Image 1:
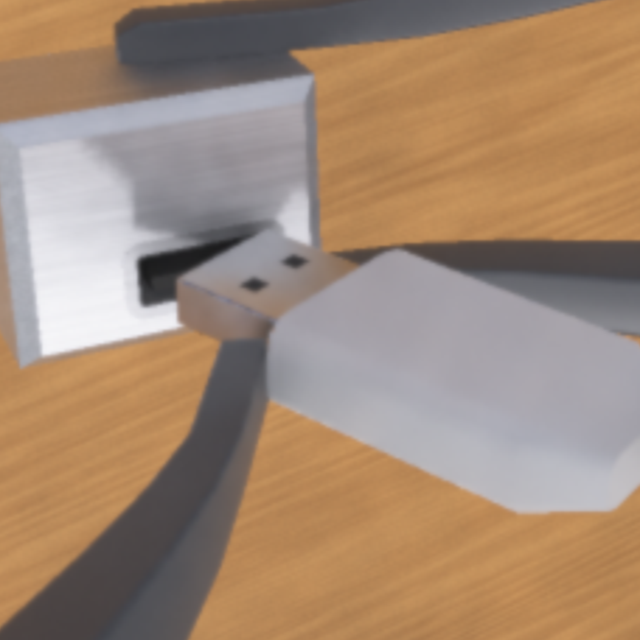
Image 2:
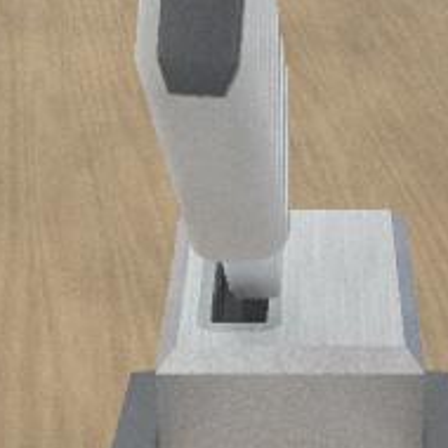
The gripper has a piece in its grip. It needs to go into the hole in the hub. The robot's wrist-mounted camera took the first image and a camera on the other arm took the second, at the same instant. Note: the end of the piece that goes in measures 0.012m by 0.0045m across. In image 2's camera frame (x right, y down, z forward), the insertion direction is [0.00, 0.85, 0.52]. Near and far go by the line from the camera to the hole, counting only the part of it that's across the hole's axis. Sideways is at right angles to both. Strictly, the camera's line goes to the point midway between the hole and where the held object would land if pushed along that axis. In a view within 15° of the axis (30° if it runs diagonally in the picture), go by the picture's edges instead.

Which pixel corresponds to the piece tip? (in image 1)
(222, 274)
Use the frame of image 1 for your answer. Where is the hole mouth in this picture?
(206, 269)
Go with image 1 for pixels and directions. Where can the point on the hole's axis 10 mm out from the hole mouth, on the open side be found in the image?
(245, 316)
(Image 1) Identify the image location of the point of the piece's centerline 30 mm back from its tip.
(516, 398)
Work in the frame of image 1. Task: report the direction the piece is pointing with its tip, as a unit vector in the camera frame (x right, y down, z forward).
[-0.83, -0.32, 0.46]
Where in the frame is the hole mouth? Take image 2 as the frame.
(241, 287)
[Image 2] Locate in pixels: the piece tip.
(258, 240)
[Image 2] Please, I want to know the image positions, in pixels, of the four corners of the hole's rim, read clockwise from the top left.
(216, 253), (270, 253), (267, 323), (209, 323)
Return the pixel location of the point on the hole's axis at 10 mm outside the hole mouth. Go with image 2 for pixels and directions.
(238, 188)
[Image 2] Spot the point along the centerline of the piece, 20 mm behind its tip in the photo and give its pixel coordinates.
(228, 108)
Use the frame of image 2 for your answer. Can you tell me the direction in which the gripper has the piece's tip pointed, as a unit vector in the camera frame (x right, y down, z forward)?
[0.09, 0.47, 0.88]
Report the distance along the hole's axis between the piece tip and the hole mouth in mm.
5 mm
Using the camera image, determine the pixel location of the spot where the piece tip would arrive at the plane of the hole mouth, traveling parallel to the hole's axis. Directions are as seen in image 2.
(258, 286)
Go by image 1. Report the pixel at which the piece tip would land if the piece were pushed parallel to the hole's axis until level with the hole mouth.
(204, 253)
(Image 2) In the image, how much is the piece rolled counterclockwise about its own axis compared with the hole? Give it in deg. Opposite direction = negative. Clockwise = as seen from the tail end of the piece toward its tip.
-1
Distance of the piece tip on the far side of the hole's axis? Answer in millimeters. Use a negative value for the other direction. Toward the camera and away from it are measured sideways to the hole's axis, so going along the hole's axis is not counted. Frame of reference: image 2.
0
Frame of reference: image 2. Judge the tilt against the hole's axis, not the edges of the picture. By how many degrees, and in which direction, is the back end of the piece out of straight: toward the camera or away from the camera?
30°, toward the camera
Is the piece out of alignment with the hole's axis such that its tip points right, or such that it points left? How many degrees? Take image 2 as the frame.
right, 6°
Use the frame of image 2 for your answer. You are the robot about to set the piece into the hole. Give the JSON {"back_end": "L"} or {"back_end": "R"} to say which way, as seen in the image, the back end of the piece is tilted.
{"back_end": "L"}
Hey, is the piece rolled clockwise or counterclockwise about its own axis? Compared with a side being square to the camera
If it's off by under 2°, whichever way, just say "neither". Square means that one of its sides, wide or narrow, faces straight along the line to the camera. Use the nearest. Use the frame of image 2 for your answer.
clockwise
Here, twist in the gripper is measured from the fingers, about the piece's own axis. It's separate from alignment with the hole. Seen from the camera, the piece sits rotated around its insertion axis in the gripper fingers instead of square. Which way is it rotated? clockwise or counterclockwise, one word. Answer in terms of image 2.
clockwise
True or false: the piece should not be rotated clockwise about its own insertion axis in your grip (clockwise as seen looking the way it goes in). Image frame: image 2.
True
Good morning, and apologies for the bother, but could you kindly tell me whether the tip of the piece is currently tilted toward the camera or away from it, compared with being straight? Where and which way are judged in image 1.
Toward
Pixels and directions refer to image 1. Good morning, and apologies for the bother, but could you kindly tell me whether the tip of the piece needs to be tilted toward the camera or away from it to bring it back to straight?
Away
